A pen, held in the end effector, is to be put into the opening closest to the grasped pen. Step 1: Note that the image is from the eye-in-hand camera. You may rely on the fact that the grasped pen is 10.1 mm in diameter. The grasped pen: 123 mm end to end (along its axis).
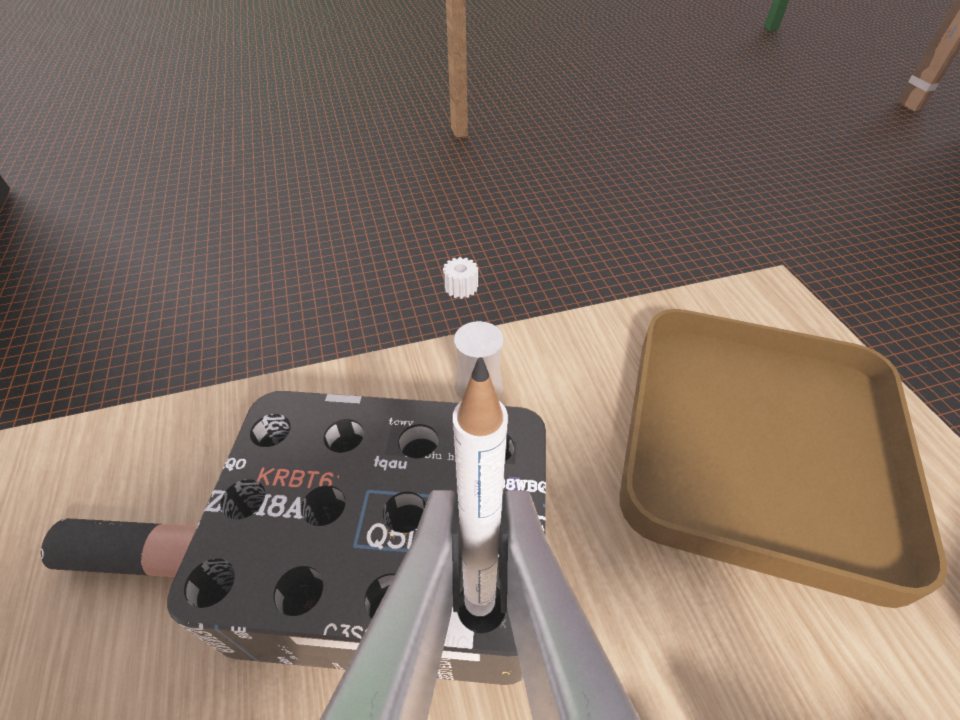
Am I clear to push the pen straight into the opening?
Yes. It's lined up and straight, so guide it straight in.
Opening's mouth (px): (481, 606)
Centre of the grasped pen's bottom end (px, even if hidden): (479, 600)
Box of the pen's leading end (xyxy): [467, 588, 491, 613]
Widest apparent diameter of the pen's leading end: 25 px
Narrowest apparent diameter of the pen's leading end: 24 px
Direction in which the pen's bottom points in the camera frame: [0.00, 0.65, 0.76]
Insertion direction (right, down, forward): [0.00, 0.65, 0.76]
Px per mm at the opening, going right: 3.0
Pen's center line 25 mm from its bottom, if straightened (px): (479, 574)
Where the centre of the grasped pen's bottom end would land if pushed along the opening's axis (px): (479, 604)
